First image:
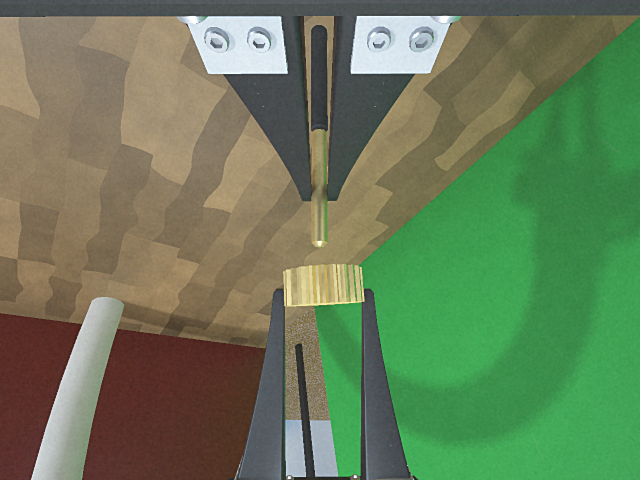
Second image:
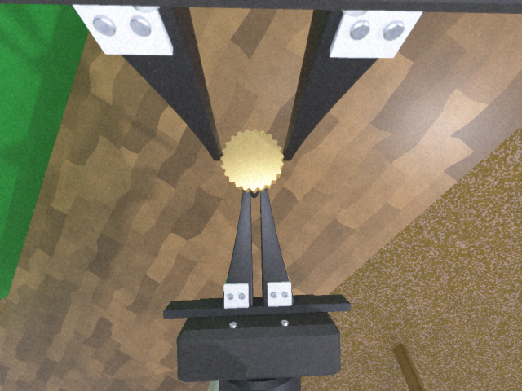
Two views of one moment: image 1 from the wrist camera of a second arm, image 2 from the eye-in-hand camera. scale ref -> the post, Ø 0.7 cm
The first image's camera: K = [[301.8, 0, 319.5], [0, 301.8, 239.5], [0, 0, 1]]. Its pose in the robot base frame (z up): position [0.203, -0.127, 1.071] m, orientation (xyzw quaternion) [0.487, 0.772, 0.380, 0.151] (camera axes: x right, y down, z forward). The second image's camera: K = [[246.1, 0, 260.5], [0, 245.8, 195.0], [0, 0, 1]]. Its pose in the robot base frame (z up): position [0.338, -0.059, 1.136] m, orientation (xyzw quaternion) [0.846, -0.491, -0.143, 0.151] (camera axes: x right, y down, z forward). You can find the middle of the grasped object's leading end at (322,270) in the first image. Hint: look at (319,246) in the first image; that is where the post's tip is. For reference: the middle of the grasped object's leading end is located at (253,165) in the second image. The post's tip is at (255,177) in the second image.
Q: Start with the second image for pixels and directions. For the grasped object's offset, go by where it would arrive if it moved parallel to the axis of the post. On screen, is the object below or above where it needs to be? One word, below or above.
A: above

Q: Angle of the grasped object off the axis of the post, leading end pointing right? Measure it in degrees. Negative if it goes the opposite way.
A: 3

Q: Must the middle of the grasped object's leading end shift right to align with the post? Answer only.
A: yes

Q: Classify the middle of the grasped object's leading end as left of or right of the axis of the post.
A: left
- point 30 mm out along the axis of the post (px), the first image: (319,318)
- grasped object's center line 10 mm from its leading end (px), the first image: (323,293)
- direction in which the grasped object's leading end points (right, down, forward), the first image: [-0.06, -0.97, 0.23]
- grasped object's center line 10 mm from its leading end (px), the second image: (252,161)
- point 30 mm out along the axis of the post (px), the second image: (256,168)
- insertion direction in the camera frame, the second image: [-0.03, 0.09, 1.00]
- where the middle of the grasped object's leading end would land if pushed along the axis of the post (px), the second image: (253,168)
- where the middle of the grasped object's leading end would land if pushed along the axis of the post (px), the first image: (322,249)
